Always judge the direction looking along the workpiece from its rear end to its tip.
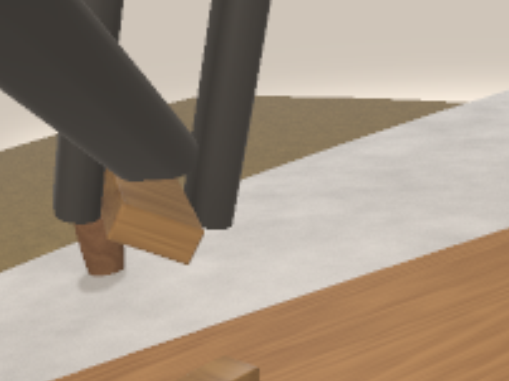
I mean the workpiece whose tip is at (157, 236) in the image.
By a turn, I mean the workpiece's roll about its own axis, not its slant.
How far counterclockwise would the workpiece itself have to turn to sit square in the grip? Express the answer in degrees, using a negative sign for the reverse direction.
-17

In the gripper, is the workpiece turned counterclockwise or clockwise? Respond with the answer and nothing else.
Counterclockwise
